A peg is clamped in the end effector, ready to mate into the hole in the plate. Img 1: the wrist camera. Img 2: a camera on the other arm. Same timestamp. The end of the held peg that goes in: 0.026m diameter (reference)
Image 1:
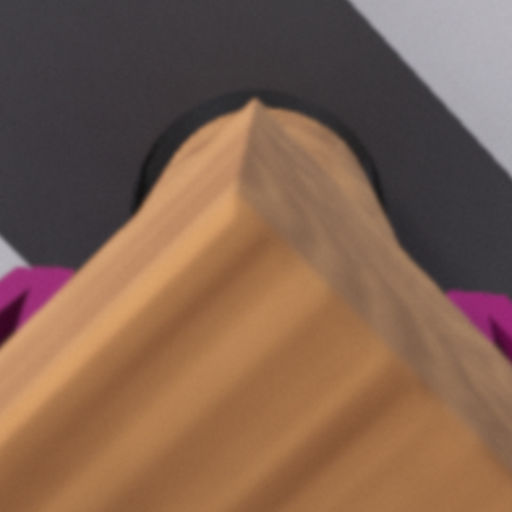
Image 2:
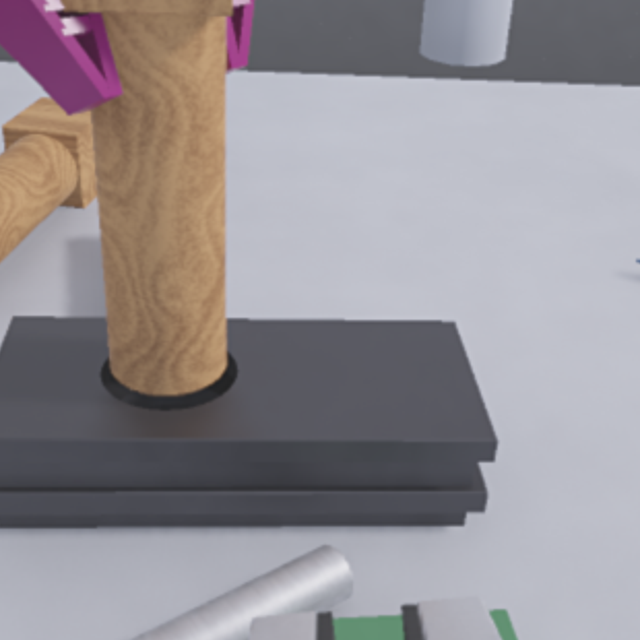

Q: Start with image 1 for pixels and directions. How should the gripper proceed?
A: It's lined up and straight, so guide it straight in.
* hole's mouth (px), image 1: (258, 219)
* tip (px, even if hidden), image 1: (265, 215)
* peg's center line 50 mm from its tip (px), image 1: (259, 314)
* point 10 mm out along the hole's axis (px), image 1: (257, 234)
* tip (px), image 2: (169, 369)
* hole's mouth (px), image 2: (169, 370)
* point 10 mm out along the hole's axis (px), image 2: (168, 333)
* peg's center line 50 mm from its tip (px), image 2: (160, 160)
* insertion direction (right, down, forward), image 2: [-0.05, 0.85, 0.53]
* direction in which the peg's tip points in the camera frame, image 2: [-0.05, 0.85, 0.53]
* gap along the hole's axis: 1.1 mm
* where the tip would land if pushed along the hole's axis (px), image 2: (169, 373)
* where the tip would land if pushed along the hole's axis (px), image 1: (265, 213)
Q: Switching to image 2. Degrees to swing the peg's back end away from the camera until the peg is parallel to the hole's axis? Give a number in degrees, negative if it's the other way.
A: 0
